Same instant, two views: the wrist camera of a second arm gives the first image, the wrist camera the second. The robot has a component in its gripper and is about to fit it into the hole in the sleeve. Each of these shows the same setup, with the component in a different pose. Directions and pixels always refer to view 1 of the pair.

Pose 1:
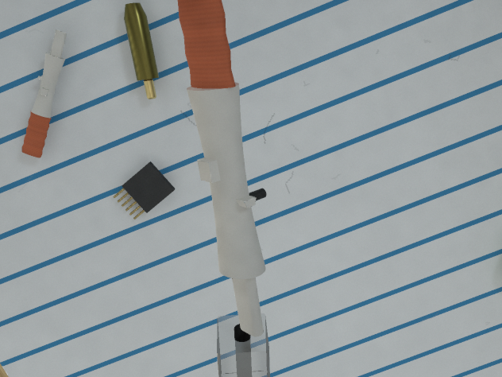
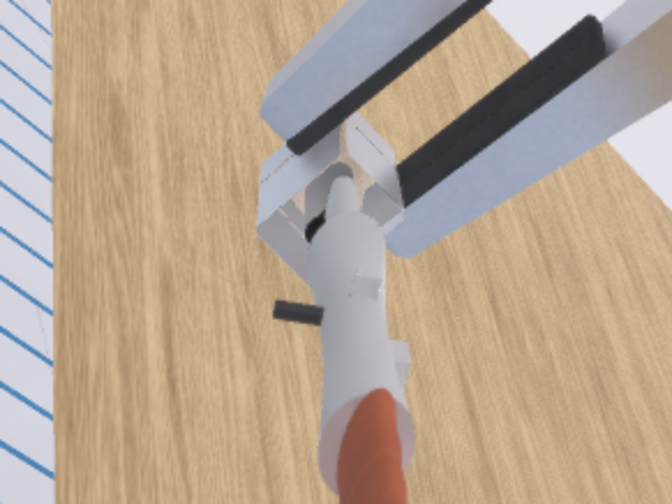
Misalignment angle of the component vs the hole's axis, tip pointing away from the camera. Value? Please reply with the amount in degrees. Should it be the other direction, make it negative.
-3
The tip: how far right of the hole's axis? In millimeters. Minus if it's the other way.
2.0

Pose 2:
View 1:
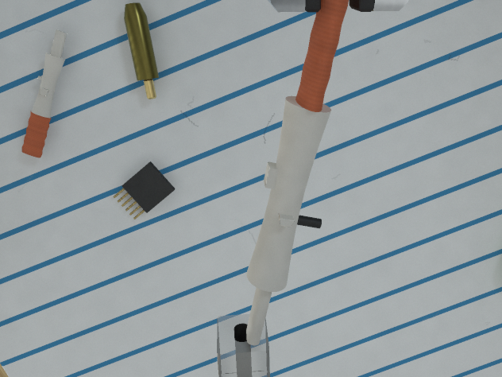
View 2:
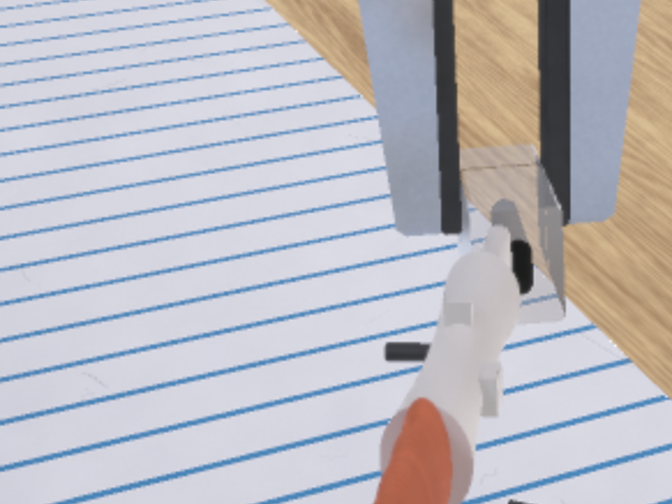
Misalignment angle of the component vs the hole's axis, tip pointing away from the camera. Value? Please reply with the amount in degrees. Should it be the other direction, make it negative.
0
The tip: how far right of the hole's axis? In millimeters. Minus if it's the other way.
2.0

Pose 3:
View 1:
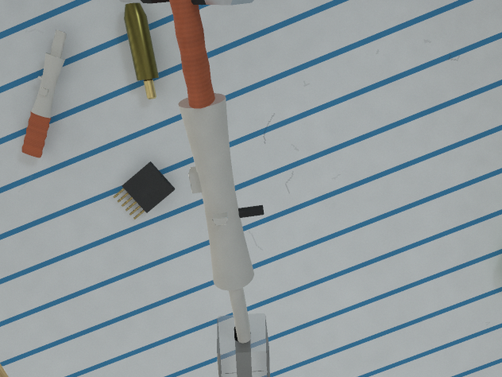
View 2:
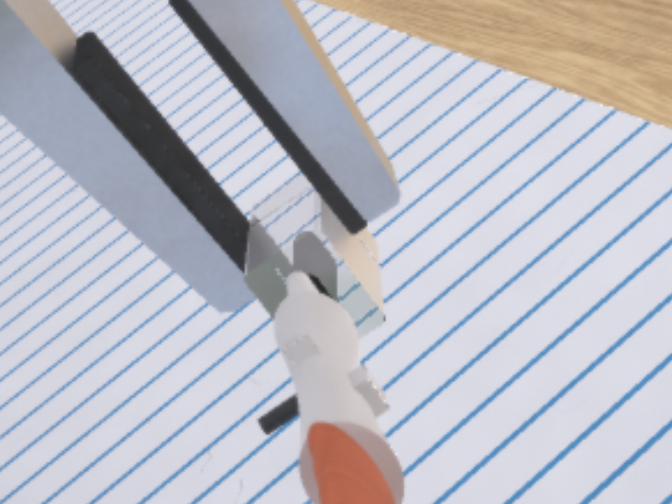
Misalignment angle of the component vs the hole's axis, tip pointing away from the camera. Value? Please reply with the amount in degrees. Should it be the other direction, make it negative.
0
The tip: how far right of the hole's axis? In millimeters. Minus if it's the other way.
0.4

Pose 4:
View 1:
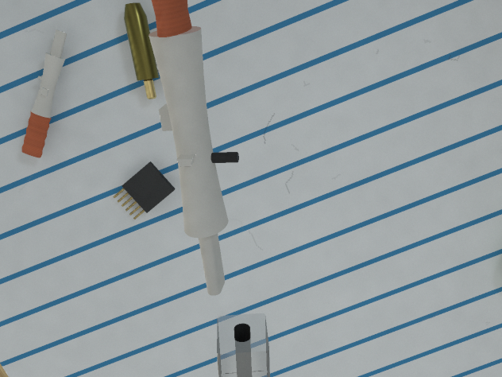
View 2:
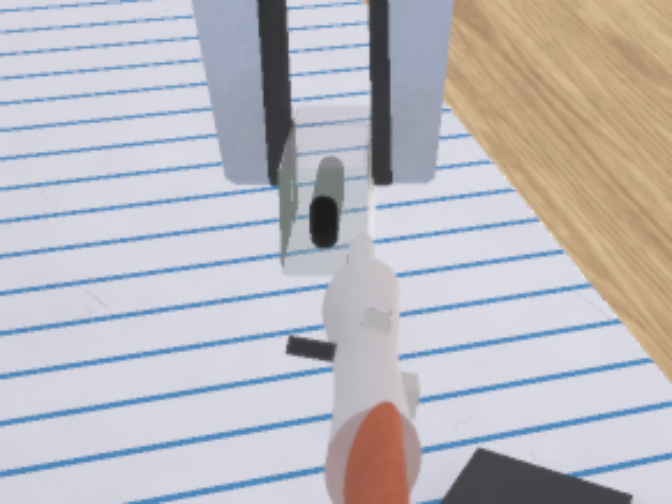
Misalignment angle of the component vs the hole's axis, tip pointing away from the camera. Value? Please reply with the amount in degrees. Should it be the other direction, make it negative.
2
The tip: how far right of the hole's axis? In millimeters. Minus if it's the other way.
-4.6
